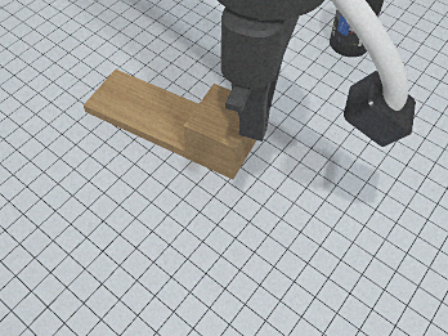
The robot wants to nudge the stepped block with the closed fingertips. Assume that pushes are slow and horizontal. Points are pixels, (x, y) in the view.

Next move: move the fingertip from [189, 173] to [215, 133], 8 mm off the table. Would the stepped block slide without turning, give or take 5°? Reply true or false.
false
